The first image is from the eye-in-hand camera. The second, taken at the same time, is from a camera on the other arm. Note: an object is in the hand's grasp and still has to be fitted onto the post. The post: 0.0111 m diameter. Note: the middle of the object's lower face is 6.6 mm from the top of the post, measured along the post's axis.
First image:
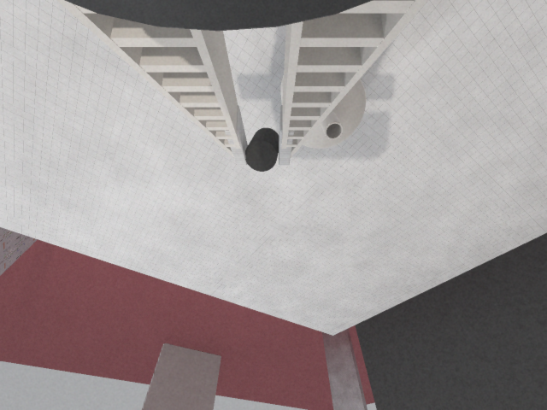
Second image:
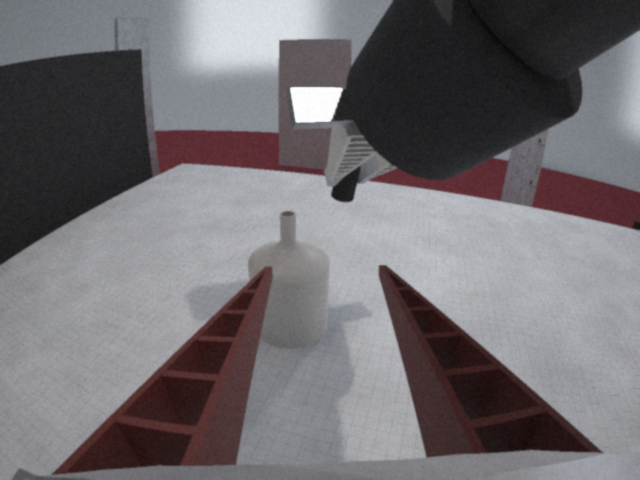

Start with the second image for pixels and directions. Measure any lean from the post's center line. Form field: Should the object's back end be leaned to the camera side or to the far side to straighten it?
The back end should be leaned 6° to the far side.
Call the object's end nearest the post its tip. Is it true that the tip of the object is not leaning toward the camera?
Yes
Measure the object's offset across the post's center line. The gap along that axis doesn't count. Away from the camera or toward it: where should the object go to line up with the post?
Toward it
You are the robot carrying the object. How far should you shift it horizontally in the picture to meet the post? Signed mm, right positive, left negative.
-37.2 mm
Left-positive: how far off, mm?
-37.2 mm
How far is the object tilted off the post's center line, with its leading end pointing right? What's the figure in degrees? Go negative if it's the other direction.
-8
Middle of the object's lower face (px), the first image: x=266, y=141
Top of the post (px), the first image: x=333, y=131
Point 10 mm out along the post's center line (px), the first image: x=337, y=138
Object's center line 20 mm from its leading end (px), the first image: x=262, y=153
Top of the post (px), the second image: x=287, y=213
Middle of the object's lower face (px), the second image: x=342, y=197
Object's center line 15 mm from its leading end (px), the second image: x=346, y=177
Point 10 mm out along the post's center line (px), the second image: x=287, y=200
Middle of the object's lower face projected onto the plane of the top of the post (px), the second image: x=341, y=205
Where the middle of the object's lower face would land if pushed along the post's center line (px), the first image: x=266, y=136
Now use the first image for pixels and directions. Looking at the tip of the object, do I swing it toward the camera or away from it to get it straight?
Toward
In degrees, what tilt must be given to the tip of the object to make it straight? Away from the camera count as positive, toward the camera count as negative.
-9°
